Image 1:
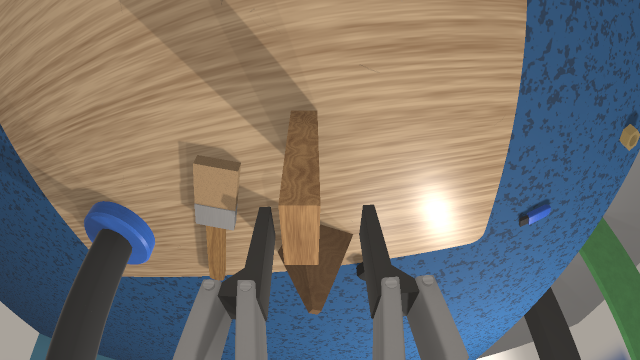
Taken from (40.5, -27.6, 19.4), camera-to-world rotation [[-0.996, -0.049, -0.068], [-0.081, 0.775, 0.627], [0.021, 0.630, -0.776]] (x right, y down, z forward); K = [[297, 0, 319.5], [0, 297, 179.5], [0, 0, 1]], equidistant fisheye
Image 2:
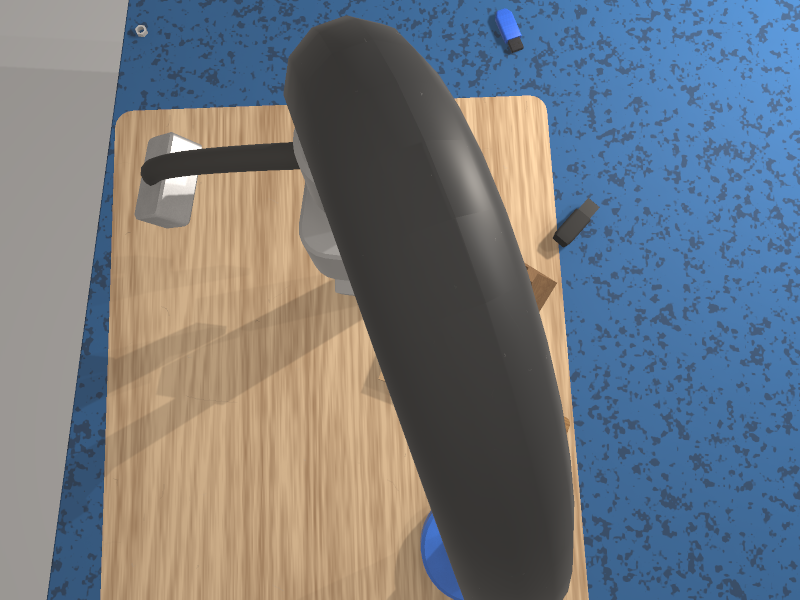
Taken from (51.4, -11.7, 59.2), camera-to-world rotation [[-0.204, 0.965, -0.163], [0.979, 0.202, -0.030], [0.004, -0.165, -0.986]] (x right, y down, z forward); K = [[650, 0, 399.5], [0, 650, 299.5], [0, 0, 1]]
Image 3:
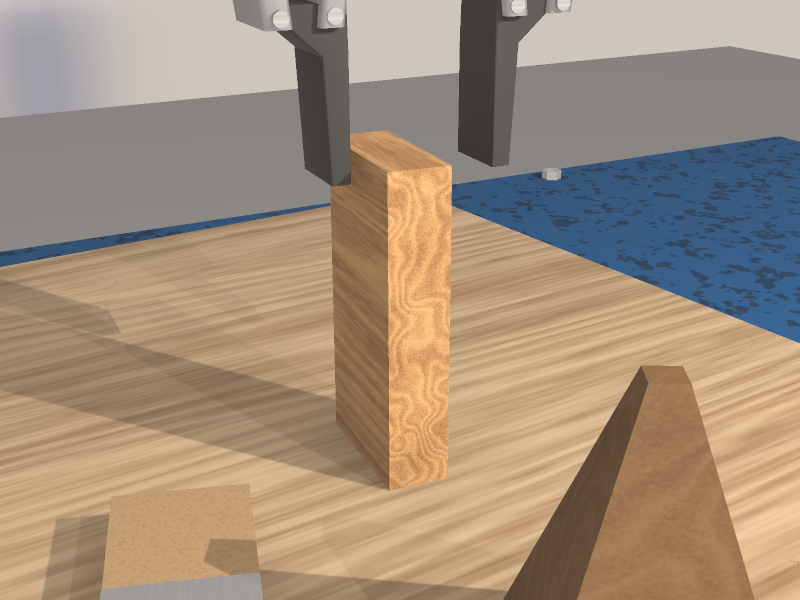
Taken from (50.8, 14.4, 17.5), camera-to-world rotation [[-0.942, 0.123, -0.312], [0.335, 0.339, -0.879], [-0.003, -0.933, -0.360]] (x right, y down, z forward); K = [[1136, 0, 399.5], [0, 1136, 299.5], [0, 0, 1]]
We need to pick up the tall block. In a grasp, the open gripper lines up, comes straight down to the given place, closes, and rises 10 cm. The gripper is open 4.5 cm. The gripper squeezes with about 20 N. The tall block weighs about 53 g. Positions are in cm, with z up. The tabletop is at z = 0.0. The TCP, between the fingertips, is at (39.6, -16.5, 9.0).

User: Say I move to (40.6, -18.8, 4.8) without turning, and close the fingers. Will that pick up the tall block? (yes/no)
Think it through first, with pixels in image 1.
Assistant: Open fingertips: (262, 138) and (340, 137)
Their height above the table: 4.8 cm
Way in: clear.
The fingers overlap it by 5.0 cm from their tips.
Width at the pads: 1.9 cm
Once gripped, the pads press on it head-on.
Weight: about 53 g
Center of mass: (302, 178), 2.2 cm horizontally from the middle of where it's gripped
The pads can hold that.
Answer: yes
